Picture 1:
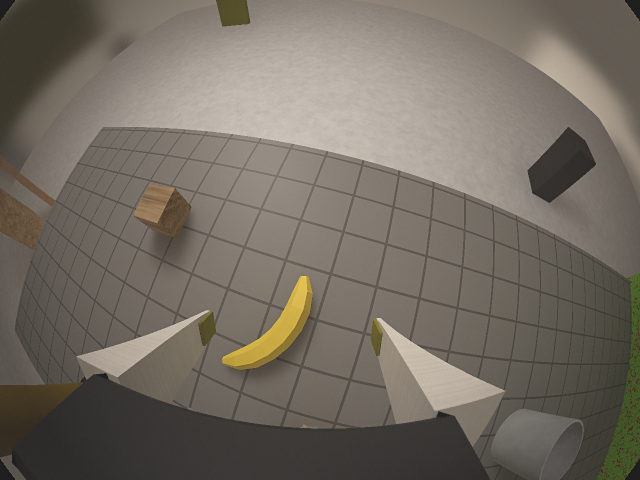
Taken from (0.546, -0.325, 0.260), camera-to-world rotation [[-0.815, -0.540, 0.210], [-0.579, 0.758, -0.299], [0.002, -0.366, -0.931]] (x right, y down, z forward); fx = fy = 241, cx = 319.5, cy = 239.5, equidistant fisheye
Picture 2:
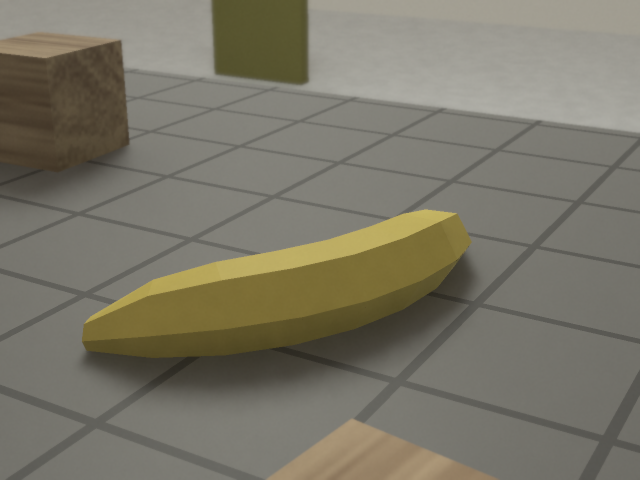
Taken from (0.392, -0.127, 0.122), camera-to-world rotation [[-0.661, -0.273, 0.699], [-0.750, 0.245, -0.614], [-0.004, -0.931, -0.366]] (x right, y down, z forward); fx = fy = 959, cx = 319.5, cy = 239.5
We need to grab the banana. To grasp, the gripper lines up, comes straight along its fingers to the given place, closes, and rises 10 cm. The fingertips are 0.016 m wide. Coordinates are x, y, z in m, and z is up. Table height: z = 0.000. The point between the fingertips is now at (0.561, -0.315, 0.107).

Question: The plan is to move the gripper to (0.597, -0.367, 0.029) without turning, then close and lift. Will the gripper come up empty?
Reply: Yes.

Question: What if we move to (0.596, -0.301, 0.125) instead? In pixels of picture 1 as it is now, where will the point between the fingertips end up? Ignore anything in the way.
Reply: (225, 309)

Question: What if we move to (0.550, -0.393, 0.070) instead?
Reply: (362, 258)

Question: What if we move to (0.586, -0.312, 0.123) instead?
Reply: (250, 306)

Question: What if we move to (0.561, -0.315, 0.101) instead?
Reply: (291, 328)
